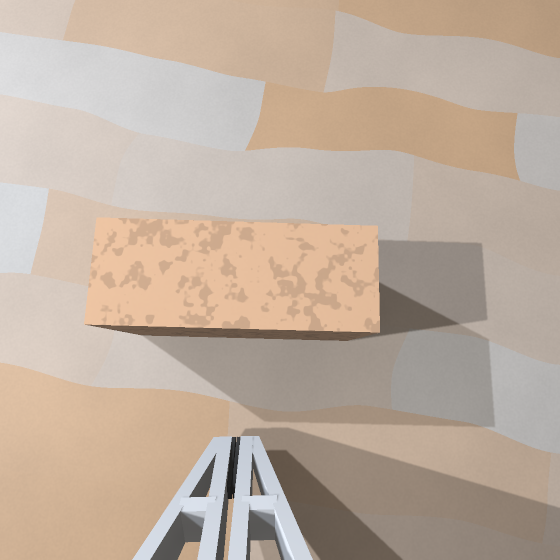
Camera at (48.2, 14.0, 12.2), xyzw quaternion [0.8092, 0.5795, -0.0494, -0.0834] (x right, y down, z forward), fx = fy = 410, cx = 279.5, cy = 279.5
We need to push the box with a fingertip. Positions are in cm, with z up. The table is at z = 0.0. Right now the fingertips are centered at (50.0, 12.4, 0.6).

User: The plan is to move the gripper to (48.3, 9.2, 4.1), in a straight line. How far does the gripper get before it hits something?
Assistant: All the way

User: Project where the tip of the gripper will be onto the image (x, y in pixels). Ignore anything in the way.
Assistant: (26, 449)
